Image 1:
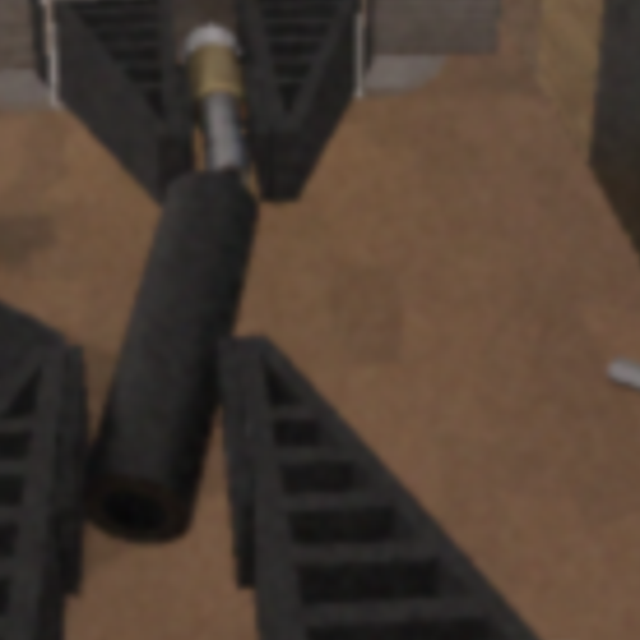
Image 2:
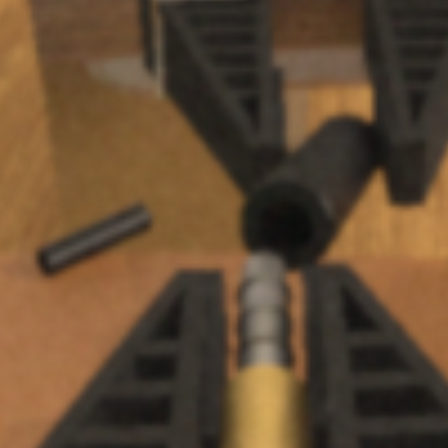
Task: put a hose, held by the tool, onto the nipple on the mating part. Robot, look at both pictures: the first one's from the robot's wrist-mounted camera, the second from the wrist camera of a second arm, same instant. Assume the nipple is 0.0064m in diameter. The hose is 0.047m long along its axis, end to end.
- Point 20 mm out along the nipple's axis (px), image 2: x=262, y=191
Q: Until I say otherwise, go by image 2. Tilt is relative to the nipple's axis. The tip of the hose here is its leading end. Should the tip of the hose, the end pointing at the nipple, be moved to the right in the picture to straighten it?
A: Yes
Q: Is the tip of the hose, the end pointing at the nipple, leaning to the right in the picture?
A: No
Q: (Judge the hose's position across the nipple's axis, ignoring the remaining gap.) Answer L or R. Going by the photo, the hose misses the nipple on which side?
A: R
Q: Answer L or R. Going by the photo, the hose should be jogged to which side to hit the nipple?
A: L
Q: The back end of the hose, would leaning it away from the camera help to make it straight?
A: No
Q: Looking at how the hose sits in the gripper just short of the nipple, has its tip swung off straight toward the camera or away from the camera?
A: Its tip has swung 14° toward the camera.
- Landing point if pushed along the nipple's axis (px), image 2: x=287, y=264
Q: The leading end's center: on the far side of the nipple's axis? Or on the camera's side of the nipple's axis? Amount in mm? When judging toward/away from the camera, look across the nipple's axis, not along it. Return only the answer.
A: 0.8 mm to the camera's side
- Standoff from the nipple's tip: 9.0 mm
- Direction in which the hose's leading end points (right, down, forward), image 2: [-0.22, 0.36, -0.91]
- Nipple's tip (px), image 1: x=230, y=180
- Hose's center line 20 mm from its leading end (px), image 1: x=183, y=319
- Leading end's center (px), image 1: x=212, y=206
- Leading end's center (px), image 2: x=285, y=227
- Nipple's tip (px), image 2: x=263, y=271
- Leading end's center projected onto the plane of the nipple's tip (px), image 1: x=209, y=176
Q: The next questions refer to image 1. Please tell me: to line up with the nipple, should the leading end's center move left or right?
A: Right
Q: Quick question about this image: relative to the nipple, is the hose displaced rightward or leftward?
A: It's displaced leftward.
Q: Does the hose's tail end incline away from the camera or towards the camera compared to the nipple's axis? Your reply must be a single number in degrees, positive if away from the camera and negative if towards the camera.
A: 13
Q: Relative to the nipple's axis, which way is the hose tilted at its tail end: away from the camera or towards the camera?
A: Away
